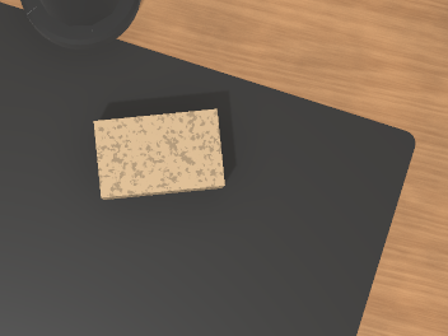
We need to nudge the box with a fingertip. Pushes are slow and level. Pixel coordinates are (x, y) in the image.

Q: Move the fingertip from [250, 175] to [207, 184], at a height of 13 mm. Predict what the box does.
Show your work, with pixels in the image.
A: In the image, it goes mostly left.
The center of mass is at [159, 155].
The push's line passes below the center of mass.
Pushing left, below the center of mass, turns it clockwise.
Answer: It slides, and turns clockwise by about 10° (seen from above).
